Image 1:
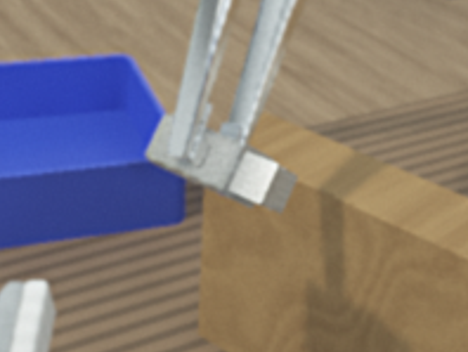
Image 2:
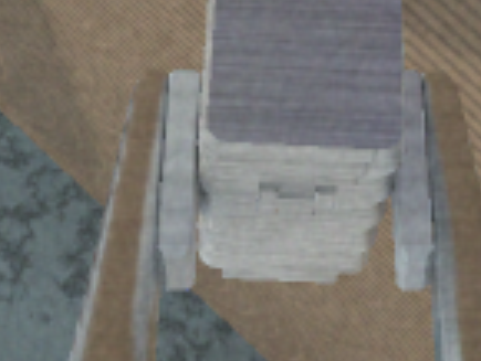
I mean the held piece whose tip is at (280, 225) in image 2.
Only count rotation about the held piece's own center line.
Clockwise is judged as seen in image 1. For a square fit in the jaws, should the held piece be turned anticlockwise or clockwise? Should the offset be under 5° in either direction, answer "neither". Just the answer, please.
neither

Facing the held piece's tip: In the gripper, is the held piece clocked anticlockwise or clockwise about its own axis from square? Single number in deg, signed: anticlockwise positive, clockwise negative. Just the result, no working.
2

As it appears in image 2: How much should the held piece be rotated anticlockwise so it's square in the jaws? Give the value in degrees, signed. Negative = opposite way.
2
